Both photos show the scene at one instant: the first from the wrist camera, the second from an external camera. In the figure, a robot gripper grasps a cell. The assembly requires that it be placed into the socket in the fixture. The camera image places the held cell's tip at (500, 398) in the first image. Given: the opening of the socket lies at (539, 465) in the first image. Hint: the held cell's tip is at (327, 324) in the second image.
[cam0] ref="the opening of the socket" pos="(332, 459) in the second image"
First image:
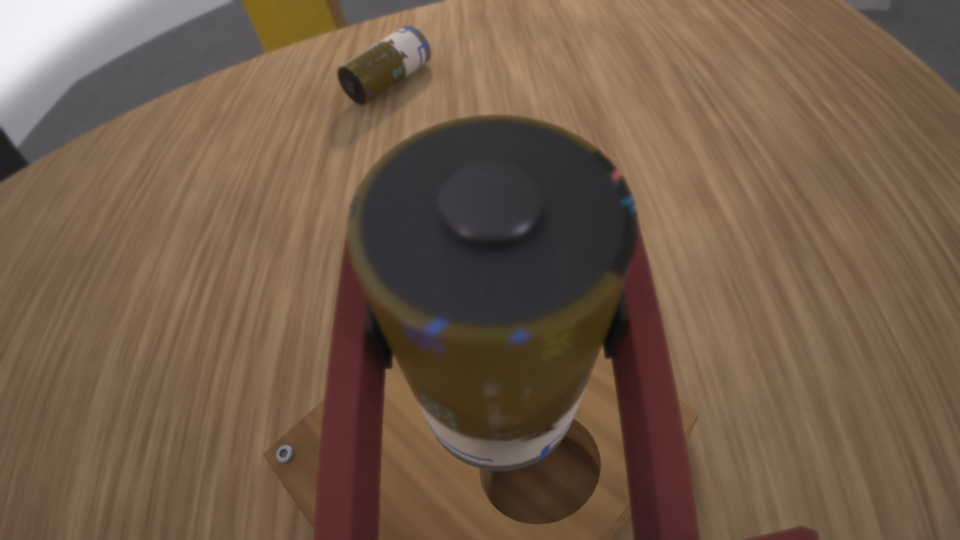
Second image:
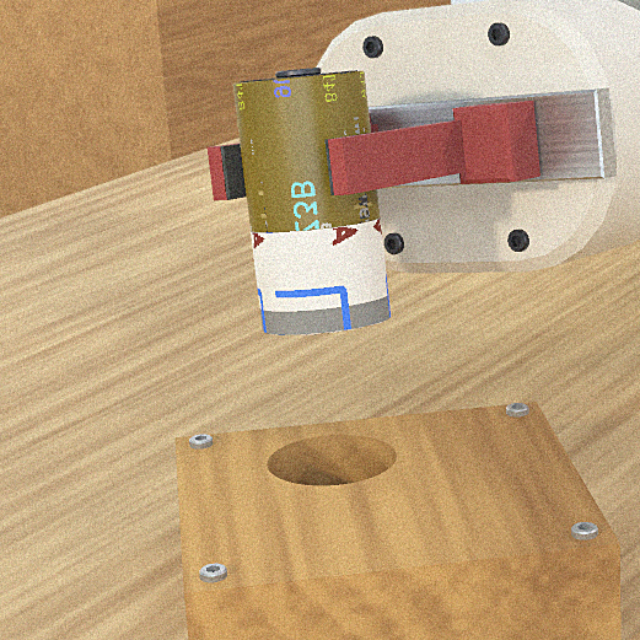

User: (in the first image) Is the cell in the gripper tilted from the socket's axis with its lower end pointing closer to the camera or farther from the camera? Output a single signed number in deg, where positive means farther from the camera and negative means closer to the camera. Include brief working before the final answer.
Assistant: If it were straight, the cell would be seen about 27° from end-on
It's seen about 19° from end-on
Its top leans 27 - 19 = 8° closer to the camera, so its lower end points farther from the camera
Answer: +8
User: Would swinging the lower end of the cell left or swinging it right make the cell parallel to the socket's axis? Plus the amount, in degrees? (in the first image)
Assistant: 7 degrees right
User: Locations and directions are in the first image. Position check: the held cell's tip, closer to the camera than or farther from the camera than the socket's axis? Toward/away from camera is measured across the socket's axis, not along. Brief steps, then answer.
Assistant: The first image: lower end at (500, 398), socket at (539, 465)
The second image: lower end at (327, 324), socket at (332, 459)
Let g be the gap along the axis, d the offset away from the first image's camera, and s the offset to the right in the first image
s ≈ -2.6 mm
In the first image it looks 13.3 mm out along the axis: 0.31 g + 0.95 d + 0.03 s = 13.3
In the second image it looks 27.2 mm out along the axis: 0.92 g - 0.36 d + 0.16 s = 27.2
Solving: g = 31.5 mm, d = 3.8 mm
Answer: Farther
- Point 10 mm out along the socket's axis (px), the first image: (534, 451)
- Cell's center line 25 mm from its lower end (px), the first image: (497, 333)
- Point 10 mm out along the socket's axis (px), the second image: (329, 415)
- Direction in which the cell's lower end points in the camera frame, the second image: [0.09, 0.98, 0.17]
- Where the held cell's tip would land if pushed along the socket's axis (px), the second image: (336, 467)
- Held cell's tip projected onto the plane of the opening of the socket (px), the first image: (523, 455)
